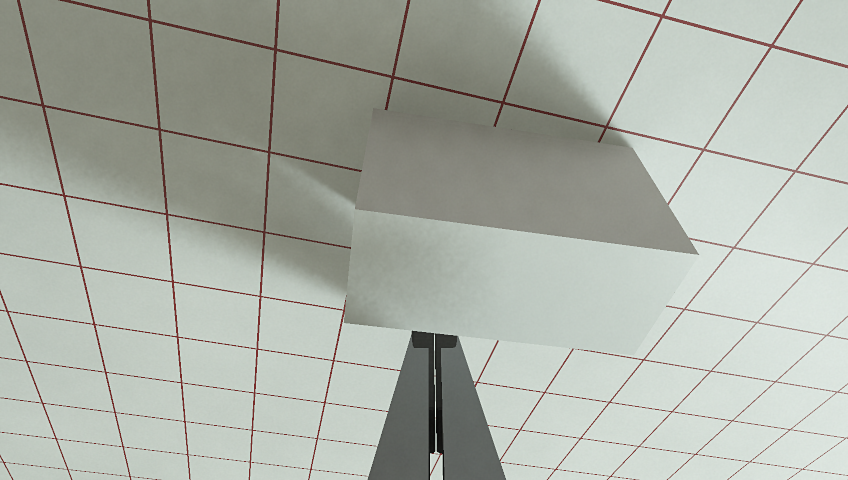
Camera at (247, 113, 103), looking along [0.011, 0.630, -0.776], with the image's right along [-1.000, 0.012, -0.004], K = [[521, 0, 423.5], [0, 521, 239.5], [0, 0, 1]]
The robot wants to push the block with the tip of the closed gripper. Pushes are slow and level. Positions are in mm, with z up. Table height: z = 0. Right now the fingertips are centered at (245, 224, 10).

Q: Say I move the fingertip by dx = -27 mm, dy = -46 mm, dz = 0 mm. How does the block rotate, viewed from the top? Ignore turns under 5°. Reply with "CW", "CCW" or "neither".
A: CCW

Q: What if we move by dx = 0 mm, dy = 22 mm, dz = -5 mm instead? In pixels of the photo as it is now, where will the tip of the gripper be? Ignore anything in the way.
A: (434, 373)
